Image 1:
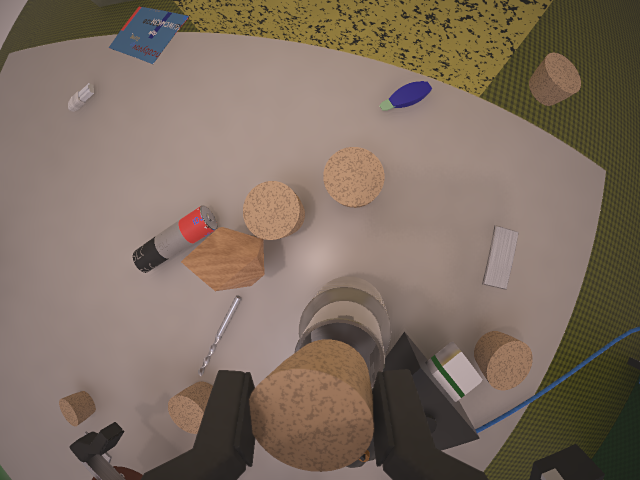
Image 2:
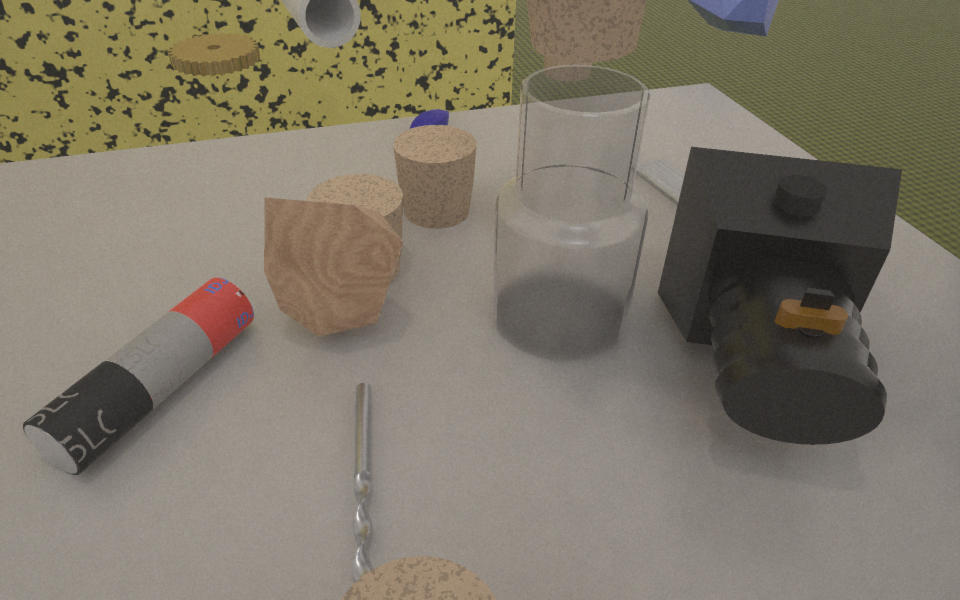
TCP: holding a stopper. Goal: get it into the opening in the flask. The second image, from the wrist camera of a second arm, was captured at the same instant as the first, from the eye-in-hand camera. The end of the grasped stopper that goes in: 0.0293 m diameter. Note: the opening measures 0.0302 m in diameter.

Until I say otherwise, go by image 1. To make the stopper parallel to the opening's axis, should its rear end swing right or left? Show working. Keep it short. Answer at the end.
Leading end at (329, 376)
20 mm back along its center line: (316, 406)
If it were straight, that would be at (320, 407)
The difference has a component of 4.8 px left
At about 3.78 px/mm, that's 4.8 / 3.78 = 1.3 mm
Its rear end leans asin(1.3 / 20) = 4° that way, so its leading end points right
Answer: Right

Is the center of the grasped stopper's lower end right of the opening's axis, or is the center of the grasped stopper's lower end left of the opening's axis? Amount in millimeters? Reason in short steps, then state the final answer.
Leading end at (329, 376), opening at (338, 362)
Gap along the axis ≈ 12.3 mm
Pushed straight in, it lands at (332, 361)
Its miss has a component of 6.2 px left
Scale that way ≈ 2.75 px/mm
Offset = 6.2 / 2.75 = 2.3 mm
Answer: 2.3 mm left
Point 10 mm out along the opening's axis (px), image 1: (336, 373)
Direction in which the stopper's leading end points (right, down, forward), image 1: [0.21, -0.01, 0.98]
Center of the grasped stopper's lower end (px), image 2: (583, 41)
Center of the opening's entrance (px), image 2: (585, 87)
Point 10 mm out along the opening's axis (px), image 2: (589, 49)
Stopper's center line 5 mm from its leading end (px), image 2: (585, 21)
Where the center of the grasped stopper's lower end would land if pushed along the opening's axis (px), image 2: (578, 89)
